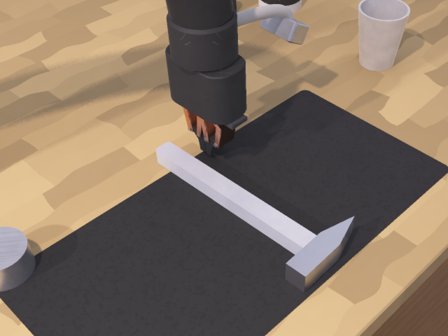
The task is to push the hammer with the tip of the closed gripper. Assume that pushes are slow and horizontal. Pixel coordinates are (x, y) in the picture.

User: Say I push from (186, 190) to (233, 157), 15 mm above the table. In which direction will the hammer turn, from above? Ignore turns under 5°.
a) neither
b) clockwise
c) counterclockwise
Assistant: b
